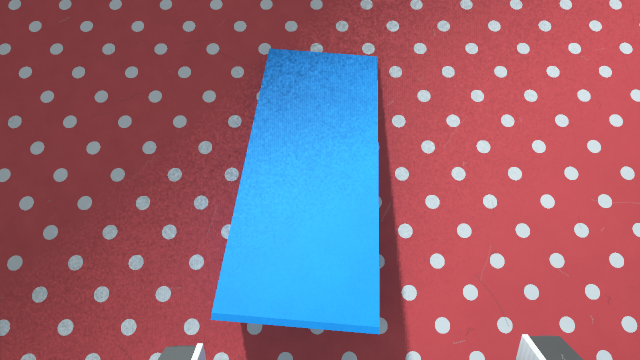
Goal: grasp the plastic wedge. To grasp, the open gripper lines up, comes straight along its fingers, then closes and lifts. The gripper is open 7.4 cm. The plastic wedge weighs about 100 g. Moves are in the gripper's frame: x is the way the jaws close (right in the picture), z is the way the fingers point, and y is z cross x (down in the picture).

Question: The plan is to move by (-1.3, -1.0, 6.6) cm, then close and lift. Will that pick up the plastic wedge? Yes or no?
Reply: Yes

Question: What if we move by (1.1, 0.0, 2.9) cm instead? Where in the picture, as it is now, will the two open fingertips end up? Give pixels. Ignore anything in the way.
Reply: (266, 277) and (501, 271)

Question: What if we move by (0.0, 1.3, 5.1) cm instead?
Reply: (248, 268) and (439, 263)
